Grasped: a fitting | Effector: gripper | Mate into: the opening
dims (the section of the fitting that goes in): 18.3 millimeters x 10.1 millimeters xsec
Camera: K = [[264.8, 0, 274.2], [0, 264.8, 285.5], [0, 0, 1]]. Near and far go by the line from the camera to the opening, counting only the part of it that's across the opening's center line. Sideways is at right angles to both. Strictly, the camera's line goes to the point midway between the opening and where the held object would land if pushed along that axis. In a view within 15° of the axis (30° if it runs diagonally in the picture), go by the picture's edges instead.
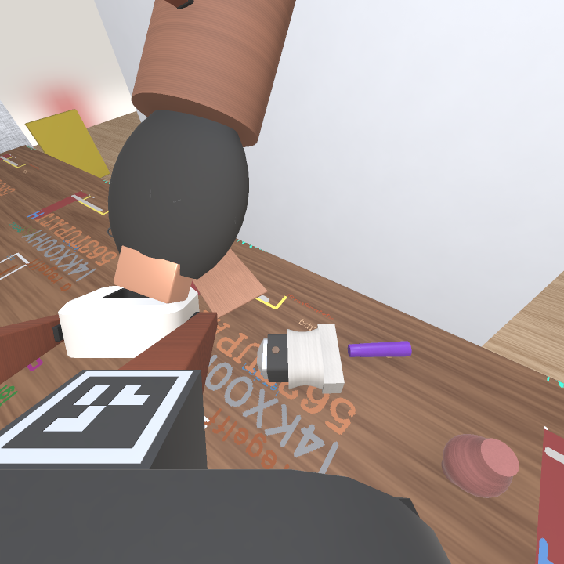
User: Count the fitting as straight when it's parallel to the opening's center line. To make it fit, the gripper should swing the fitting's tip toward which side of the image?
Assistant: Right
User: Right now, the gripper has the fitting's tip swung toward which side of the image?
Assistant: Left
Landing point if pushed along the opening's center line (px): (152, 303)
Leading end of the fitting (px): (151, 292)
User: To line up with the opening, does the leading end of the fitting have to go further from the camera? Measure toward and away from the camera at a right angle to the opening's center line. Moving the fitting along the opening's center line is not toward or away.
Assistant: Yes
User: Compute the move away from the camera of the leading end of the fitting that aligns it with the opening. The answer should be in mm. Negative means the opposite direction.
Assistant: 13.7
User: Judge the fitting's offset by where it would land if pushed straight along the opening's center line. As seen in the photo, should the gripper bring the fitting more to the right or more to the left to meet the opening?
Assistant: It should bring it more to the left.
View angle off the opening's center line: 76 degrees
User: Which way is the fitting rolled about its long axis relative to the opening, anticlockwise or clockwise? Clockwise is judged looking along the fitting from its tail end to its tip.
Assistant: Clockwise
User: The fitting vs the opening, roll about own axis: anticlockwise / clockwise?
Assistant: Clockwise
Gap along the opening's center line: 3.2 mm
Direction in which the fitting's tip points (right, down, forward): [-0.29, 0.95, 0.10]
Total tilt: 19 degrees
